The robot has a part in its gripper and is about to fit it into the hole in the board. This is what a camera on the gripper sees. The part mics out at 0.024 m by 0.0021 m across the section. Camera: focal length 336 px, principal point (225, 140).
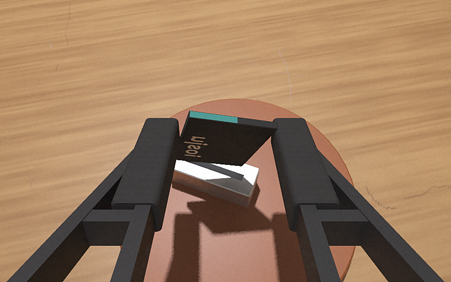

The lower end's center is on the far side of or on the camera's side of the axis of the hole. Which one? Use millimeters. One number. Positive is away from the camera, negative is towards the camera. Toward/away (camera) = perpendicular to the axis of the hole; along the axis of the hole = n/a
-2.3
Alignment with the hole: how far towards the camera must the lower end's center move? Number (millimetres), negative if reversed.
-2.3
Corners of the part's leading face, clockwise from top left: (173, 154), (241, 161), (241, 166), (173, 159)
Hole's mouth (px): (212, 167)
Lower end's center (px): (208, 160)
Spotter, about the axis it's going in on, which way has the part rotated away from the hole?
Counterclockwise
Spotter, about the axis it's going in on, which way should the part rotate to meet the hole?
Clockwise
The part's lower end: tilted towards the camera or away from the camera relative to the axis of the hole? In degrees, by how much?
Away, 6°
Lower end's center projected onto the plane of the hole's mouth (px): (209, 173)
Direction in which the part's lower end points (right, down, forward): [-0.26, 0.38, 0.89]
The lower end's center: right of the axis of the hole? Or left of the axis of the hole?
Left
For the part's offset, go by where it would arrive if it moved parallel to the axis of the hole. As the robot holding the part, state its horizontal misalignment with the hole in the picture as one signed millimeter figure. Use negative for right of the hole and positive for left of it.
+1.2 mm
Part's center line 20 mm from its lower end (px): (223, 137)
